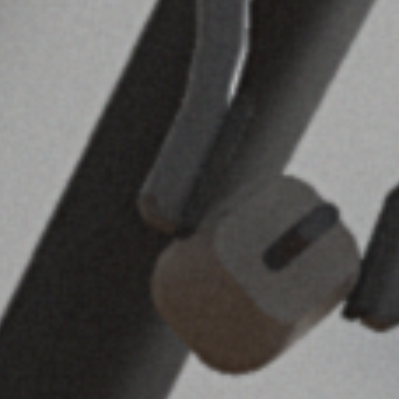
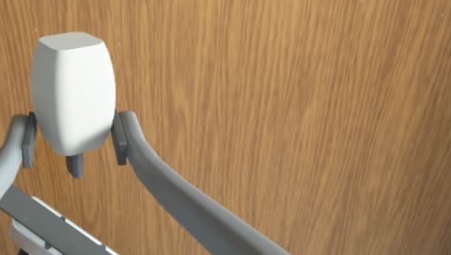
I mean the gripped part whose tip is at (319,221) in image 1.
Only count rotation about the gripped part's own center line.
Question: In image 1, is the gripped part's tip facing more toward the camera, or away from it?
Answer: Toward

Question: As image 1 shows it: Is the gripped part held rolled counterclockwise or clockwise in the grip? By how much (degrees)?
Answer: Clockwise, 26°

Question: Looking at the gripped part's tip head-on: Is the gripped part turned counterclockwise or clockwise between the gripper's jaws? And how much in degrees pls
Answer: Clockwise, 26°
